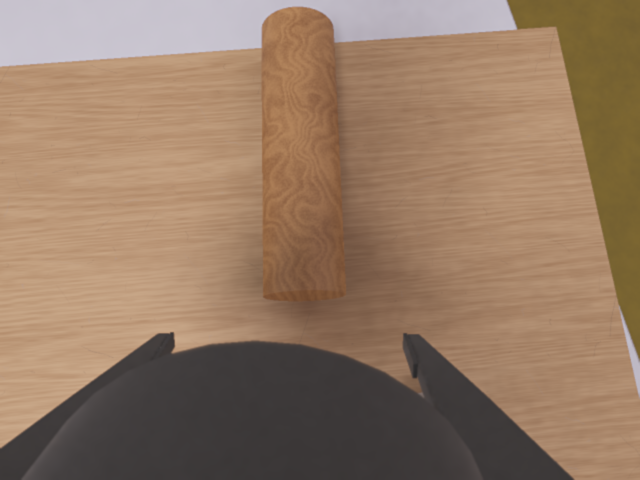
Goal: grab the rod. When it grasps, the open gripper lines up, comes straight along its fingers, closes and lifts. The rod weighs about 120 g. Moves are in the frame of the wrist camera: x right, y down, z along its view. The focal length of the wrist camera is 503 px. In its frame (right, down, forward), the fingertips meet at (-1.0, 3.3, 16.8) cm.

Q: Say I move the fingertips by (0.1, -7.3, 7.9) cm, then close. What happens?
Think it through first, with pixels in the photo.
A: Open fingertips: (222, 159) and (377, 160)
Their height above the table: 4.0 cm
Way in: clear.
The fingers overlap it by 0.2 cm from their tips.
They meet a corner or a slope.
That's too steep for friction to hold.
Answer: It slips out as the fingers close.
